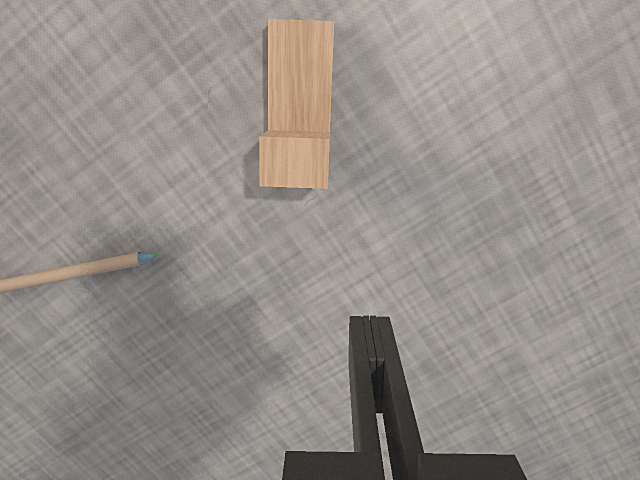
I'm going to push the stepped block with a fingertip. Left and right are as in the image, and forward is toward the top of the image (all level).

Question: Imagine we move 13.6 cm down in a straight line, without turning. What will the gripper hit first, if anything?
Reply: Nothing
